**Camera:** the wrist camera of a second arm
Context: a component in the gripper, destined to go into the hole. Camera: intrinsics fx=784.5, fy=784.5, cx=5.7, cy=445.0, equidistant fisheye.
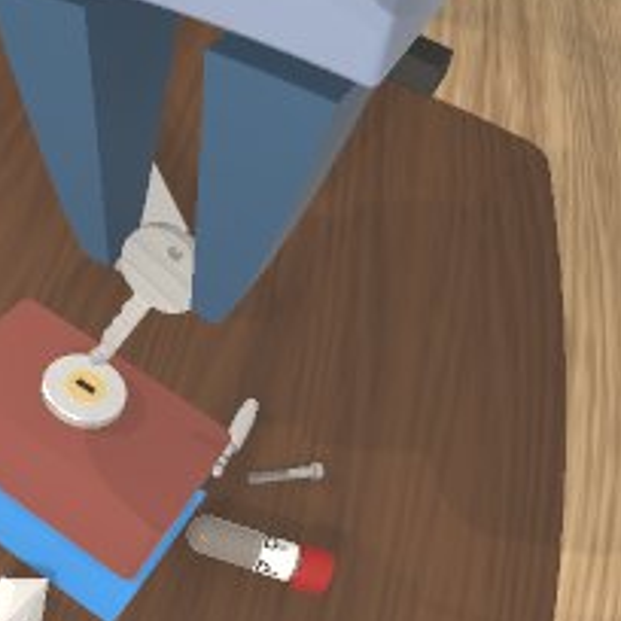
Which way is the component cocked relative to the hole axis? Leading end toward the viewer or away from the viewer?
Away
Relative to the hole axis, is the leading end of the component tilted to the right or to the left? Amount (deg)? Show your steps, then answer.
Leading end at [94, 360]
50 mm back along its center line: [175, 254]
If it were straight, that would be at [141, 230]
The difference has a component of 40.2 px to the right
At about 4.1 px/mm, that's 40.2 / 4.1 = 9.8 mm
Its rear end leans asin(9.8 / 50) = 11° that way, so its leading end points to the left
Answer: 11 degrees left
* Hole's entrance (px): [85, 386]
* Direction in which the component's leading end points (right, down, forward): [-0.31, 0.43, 0.85]
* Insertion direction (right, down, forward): [-0.15, 0.56, 0.82]
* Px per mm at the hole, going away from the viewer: 2.5
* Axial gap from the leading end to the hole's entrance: 12.7 mm
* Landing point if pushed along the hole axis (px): [84, 387]
